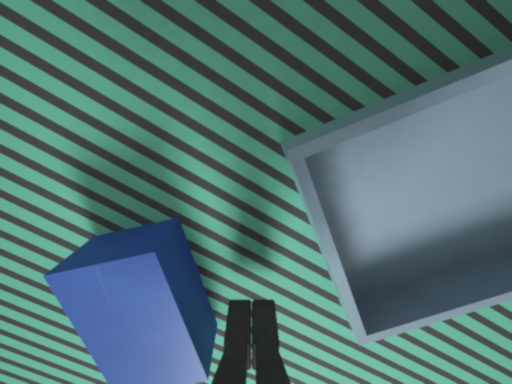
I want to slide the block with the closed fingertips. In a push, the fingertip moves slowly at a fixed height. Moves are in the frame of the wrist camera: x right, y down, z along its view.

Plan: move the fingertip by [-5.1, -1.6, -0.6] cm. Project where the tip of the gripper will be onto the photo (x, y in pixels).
[120, 277]

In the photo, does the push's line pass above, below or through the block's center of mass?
Above it

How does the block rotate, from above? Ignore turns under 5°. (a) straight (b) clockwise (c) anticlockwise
c

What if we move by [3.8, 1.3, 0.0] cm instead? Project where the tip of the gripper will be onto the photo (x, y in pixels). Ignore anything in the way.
[344, 344]

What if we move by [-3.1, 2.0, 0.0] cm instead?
[176, 359]

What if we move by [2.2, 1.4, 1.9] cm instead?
[296, 321]
